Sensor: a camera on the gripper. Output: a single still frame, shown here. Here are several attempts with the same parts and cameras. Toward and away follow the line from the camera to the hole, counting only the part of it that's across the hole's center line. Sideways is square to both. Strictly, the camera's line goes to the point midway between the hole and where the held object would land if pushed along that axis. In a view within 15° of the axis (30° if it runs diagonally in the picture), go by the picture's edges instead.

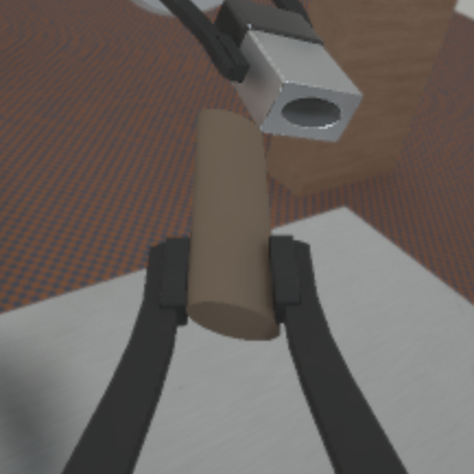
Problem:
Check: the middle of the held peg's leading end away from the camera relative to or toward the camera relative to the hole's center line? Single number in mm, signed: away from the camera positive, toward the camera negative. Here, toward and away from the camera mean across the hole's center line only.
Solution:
-19.4
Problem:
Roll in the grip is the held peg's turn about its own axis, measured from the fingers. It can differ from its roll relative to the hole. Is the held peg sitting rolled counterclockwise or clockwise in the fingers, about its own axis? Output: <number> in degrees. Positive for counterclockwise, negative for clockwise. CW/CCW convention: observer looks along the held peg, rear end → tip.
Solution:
-25
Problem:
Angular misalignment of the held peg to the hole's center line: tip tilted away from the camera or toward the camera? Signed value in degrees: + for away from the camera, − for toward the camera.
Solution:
15
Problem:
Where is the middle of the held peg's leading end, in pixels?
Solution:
(230, 125)
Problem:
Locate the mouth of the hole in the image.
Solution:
(312, 113)
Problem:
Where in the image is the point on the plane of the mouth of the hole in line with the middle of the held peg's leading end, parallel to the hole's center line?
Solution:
(226, 118)

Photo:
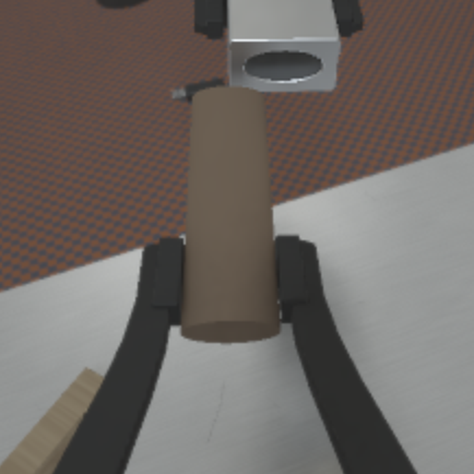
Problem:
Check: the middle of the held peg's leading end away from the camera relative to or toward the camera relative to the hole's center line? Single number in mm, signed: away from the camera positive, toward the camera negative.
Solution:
5.4
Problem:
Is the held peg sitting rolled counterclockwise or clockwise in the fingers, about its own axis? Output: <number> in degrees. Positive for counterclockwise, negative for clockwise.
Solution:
0
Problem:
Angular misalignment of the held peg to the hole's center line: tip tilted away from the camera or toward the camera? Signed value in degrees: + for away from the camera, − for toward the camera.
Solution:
1
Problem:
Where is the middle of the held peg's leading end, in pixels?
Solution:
(228, 98)
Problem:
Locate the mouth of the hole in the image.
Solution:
(283, 66)
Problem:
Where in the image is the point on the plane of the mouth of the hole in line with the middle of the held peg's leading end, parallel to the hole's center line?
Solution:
(228, 83)

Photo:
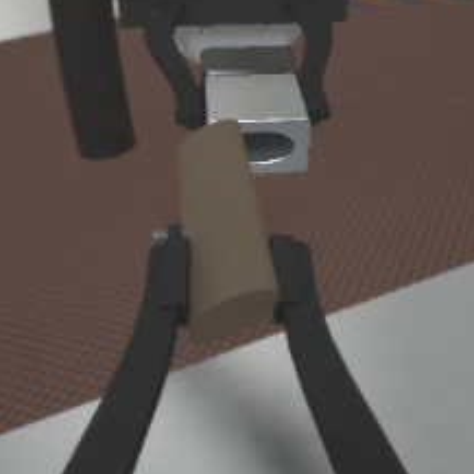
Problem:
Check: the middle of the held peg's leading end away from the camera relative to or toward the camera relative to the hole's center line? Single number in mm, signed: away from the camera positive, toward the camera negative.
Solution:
-8.9
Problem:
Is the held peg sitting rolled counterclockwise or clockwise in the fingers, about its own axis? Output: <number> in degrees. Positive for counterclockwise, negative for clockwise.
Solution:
29
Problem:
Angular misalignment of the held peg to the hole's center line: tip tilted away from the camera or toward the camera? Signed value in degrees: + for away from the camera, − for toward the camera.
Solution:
2
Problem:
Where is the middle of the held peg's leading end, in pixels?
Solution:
(209, 139)
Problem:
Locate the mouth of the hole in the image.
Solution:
(258, 147)
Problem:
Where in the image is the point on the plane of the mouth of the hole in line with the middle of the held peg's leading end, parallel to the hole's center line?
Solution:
(208, 130)

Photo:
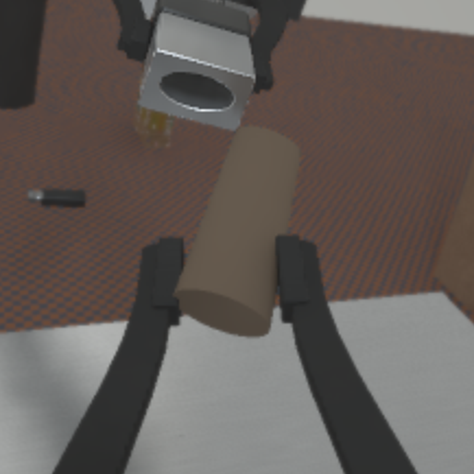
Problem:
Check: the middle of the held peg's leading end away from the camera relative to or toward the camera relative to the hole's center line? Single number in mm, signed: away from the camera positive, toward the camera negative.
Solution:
15.3
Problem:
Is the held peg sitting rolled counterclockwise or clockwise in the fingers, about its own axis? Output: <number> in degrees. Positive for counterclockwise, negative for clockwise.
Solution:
-19
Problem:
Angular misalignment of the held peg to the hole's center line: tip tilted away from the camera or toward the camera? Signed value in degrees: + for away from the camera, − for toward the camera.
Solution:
4
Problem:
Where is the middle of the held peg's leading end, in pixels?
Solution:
(268, 143)
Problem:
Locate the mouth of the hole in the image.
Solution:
(197, 92)
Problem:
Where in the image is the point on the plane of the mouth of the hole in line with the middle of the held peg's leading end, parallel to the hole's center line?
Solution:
(265, 127)
